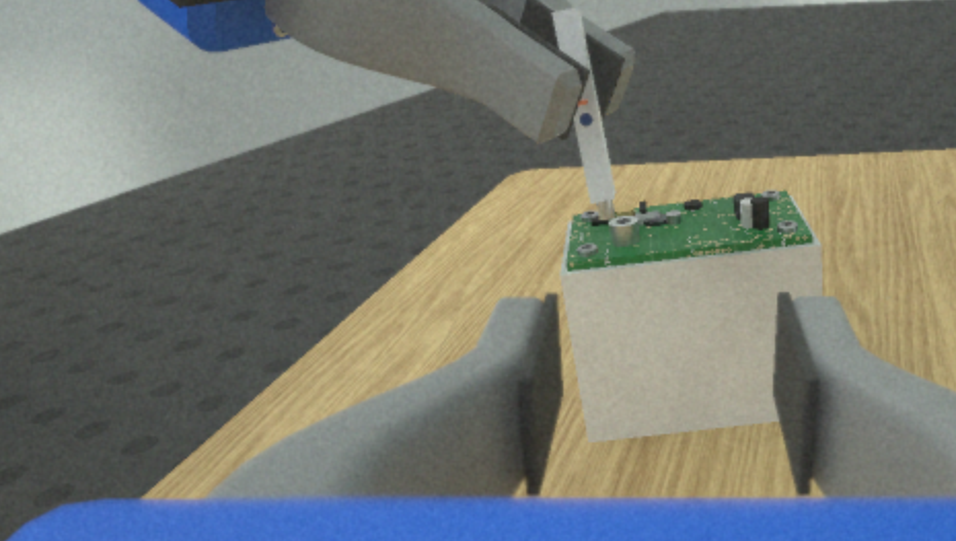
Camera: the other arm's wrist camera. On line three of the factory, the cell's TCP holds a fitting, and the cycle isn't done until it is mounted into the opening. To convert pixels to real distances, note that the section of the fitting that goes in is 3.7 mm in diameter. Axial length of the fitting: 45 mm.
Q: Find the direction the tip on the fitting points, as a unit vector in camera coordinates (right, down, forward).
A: [0.18, 0.94, 0.30]

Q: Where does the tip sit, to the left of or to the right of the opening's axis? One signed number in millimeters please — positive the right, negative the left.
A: -3.7

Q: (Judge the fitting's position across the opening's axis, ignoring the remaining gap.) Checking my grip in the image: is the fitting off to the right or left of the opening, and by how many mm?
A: Left, 3.7 mm

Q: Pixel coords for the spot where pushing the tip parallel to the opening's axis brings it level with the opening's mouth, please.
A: (614, 268)

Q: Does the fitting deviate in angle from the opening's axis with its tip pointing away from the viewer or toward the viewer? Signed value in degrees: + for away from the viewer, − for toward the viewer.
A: -9

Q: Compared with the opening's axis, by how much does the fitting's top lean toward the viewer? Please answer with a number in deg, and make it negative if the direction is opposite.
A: -9

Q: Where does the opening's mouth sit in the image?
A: (623, 221)

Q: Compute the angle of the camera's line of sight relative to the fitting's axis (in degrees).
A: 80°

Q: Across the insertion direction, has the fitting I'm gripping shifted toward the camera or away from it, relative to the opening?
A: It has shifted toward the camera.

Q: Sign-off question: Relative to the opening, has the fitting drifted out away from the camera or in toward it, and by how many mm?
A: In toward the camera, 31.8 mm

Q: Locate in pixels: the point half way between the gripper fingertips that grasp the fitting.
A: (594, 100)

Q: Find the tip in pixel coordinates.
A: (607, 218)

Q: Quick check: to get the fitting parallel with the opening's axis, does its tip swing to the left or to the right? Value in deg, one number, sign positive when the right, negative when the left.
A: -3

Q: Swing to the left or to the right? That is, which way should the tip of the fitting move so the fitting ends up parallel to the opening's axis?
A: left

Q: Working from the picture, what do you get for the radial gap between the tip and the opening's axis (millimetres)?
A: 32.1 mm
